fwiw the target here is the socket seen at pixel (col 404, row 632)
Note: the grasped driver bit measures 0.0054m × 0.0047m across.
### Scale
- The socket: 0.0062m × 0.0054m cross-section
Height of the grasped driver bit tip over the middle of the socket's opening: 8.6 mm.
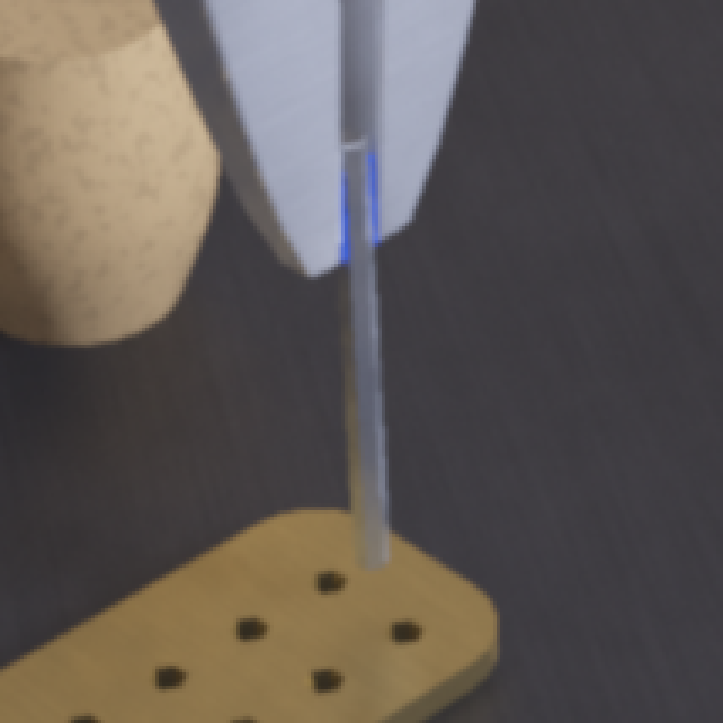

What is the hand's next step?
Move the grasped driver bit 4.7 mm right and 6.5 mm toward the camera. Then push it straight in.
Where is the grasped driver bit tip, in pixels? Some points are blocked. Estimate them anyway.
(372, 561)
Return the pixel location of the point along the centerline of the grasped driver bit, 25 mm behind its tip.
(364, 428)
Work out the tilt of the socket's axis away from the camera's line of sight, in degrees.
51
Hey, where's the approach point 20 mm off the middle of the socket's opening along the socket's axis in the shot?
(402, 528)
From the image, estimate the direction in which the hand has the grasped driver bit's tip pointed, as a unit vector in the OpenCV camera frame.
[0.00, 0.84, 0.55]
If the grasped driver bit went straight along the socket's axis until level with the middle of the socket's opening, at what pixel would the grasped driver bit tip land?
(373, 606)
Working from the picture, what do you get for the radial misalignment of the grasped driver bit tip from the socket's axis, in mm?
8.0
